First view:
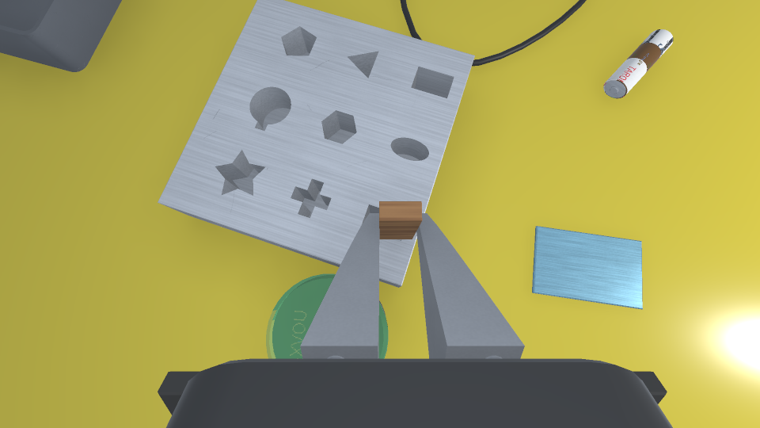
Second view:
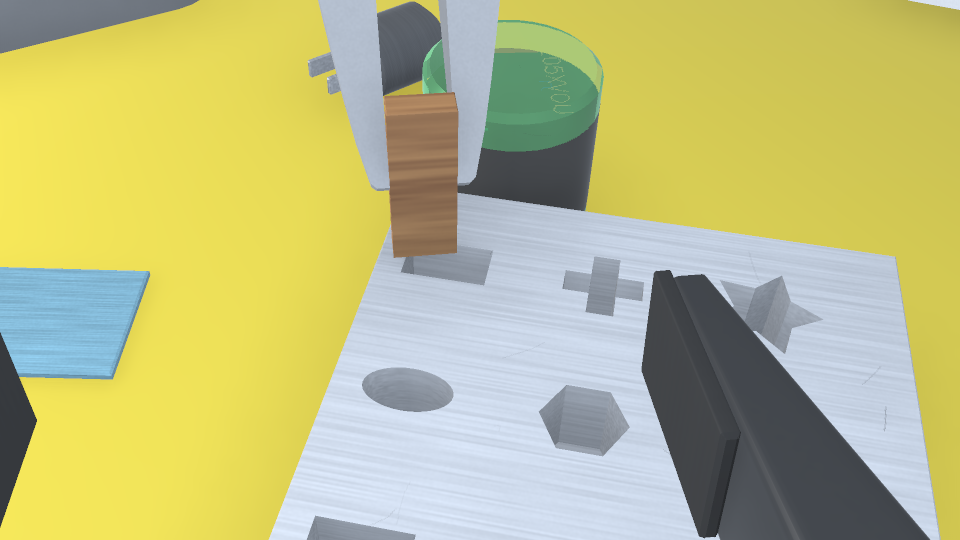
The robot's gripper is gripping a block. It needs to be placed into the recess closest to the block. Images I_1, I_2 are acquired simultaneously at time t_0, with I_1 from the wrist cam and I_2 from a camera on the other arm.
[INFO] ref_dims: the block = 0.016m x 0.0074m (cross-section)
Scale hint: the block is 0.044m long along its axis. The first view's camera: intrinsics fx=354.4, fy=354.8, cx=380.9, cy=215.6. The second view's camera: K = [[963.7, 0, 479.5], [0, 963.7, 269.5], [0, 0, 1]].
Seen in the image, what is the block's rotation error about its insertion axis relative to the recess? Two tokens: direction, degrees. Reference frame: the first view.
anticlockwise 19

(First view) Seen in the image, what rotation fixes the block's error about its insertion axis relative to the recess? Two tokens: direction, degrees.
clockwise 19

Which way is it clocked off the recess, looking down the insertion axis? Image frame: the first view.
Counterclockwise

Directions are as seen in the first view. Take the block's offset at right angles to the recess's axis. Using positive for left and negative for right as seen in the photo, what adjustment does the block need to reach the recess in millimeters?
+5.5 mm

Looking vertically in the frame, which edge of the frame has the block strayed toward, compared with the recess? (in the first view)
The bottom edge
